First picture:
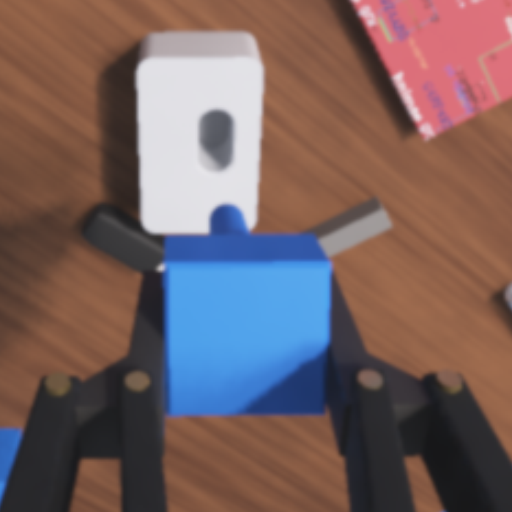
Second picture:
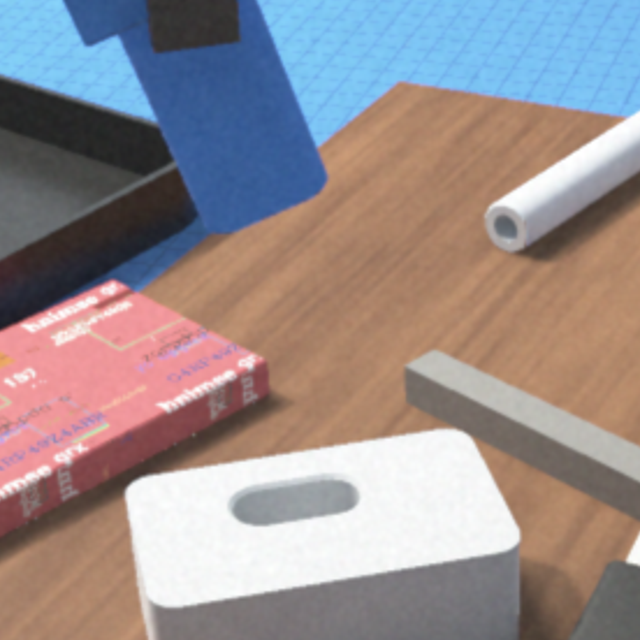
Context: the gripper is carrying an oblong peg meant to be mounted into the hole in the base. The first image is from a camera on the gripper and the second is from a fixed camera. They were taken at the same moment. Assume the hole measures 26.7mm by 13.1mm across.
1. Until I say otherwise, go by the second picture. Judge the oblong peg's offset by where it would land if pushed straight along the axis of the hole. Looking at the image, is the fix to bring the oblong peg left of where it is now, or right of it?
The fix is to bring it right.

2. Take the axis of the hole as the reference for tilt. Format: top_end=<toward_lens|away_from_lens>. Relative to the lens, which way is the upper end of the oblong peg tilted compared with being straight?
top_end=toward_lens

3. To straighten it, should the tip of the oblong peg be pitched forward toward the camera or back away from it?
The tip should be pitched forward toward the camera.

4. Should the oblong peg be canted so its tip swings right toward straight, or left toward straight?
Left

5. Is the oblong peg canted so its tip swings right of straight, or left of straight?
Right

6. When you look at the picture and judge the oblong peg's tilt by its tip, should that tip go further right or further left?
The tip should go further left.
